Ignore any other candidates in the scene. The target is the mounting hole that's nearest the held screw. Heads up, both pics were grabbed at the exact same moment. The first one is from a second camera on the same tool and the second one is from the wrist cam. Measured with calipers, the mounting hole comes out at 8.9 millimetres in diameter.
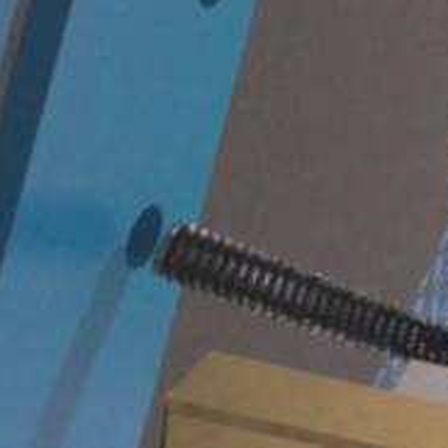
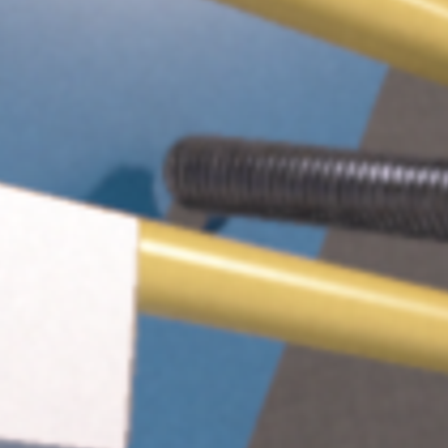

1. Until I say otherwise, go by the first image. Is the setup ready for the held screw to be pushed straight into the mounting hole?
Not yet. Tilt the held screw's rear end 8° up in the image and 8° closer to the camera, pivoting on its tip. Move the held screw 1 mm up in the image and 3 mm farther from the camera. Then slide it straight in.
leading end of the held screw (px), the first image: [167, 247]
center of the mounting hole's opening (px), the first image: [144, 237]
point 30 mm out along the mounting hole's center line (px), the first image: [369, 290]
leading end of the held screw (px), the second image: [195, 172]
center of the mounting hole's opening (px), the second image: [194, 194]
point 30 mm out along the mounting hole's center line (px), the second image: [391, 156]
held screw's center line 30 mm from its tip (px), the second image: [405, 196]
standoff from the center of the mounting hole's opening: 4 mm
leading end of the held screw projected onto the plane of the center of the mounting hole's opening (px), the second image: [168, 178]
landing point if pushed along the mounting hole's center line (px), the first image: [132, 239]
